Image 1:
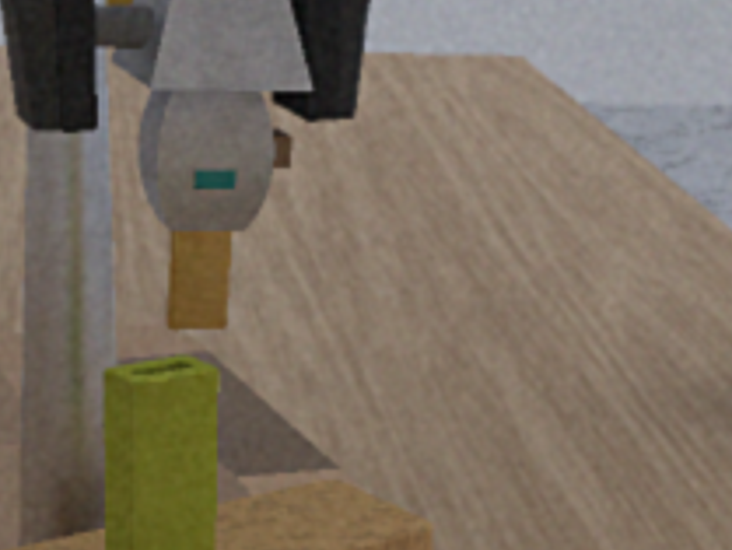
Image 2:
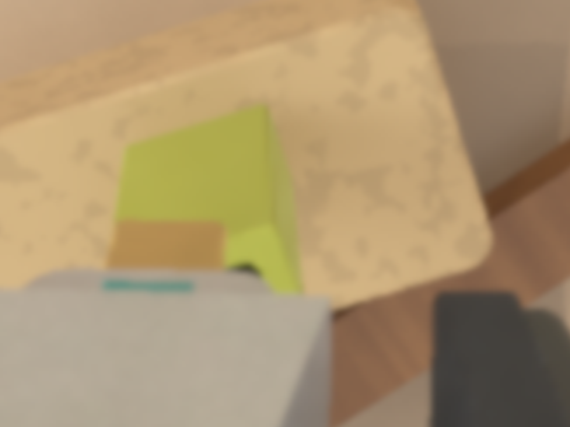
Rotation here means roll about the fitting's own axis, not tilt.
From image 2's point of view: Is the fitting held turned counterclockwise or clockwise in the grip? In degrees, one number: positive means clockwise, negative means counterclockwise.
0
